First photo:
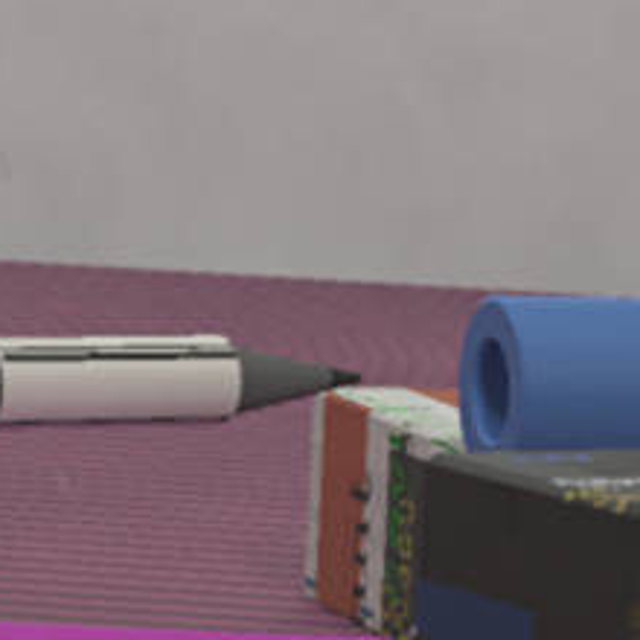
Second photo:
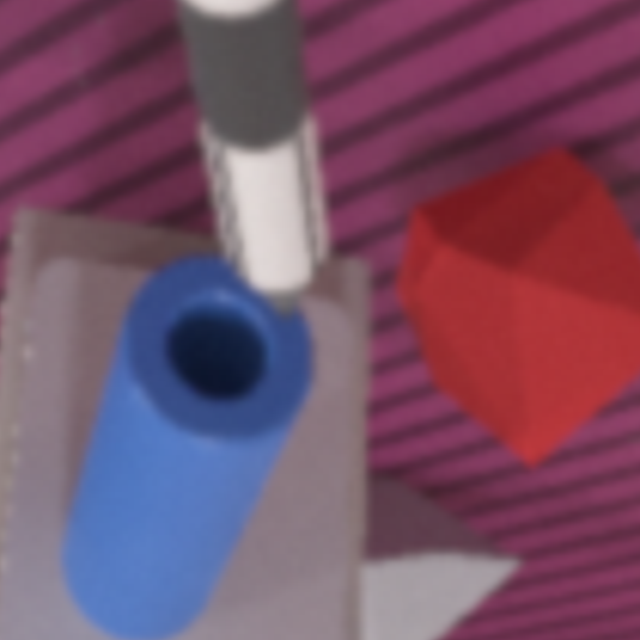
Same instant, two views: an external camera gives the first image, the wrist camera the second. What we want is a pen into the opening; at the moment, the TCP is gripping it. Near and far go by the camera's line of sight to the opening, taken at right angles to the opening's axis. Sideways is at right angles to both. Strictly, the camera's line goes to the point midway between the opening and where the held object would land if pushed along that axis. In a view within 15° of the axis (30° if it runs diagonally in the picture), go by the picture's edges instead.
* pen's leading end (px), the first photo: [359, 378]
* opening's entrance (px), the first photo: [489, 391]
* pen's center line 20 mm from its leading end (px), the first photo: [163, 381]
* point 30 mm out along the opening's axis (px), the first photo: [164, 388]
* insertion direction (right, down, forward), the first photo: [0.93, 0.04, 0.36]
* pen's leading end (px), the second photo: [287, 315]
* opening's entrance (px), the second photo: [218, 346]
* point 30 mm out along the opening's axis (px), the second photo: [271, 205]
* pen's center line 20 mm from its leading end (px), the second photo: [270, 211]
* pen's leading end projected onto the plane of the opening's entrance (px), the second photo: [267, 361]
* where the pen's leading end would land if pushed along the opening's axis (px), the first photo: [473, 379]
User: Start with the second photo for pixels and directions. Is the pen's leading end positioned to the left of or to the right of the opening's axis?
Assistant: right
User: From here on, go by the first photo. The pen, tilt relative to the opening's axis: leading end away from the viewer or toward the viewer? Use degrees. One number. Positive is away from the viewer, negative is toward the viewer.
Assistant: 12
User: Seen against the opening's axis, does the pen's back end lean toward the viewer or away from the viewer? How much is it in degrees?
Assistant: toward, 12°
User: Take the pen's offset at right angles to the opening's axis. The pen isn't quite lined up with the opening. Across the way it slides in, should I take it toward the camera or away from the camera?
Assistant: toward
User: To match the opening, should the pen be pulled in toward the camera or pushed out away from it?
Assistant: Pulled in
